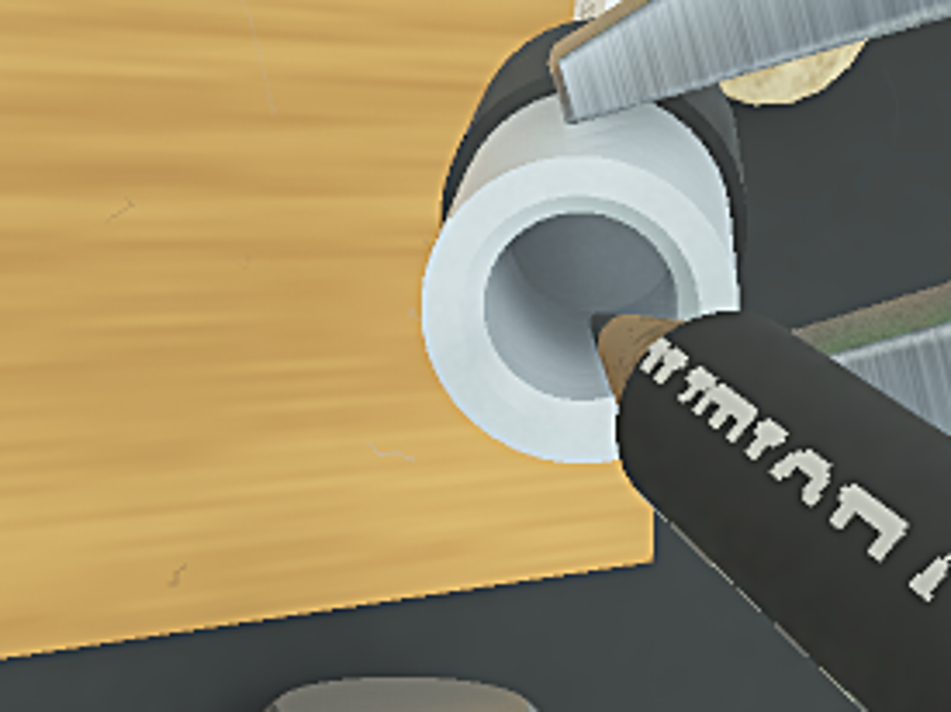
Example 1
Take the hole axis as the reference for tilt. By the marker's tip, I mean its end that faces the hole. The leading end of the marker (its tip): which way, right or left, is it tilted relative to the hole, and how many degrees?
Left, 21°
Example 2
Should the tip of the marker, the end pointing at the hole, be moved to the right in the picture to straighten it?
Yes
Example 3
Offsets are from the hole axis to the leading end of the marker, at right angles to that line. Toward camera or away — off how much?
2 mm toward the camera.
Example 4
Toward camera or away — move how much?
2 mm away from the camera.
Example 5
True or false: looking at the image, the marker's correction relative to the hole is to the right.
False
